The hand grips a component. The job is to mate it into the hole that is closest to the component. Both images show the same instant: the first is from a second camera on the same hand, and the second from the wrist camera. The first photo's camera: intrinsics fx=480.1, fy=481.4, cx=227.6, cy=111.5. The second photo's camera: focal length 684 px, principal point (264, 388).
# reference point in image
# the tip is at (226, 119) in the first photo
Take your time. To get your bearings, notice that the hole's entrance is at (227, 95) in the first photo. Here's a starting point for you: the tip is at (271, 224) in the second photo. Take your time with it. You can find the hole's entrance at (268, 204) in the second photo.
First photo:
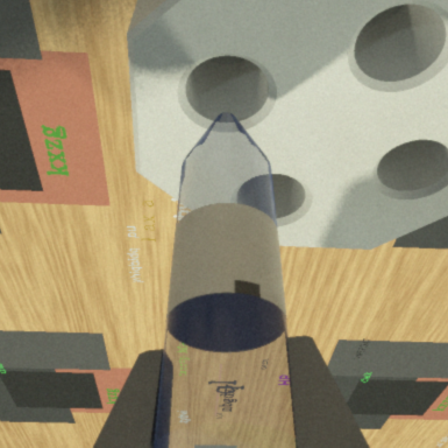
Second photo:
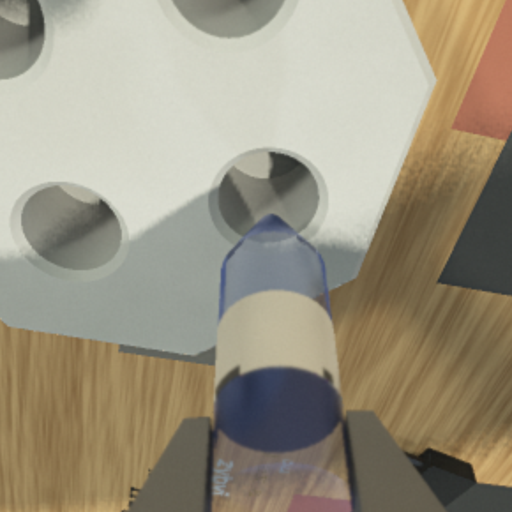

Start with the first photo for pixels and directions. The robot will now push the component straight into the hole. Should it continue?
Yes. It's lined up and straight, so guide it straight in.
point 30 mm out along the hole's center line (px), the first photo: (227, 181)
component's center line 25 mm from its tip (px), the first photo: (226, 198)
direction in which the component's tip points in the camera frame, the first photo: [0.00, -0.63, 0.77]
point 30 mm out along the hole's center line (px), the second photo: (272, 290)
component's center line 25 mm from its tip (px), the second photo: (274, 301)
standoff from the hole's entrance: 8.9 mm
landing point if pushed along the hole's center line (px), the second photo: (270, 201)
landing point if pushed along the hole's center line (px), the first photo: (226, 97)
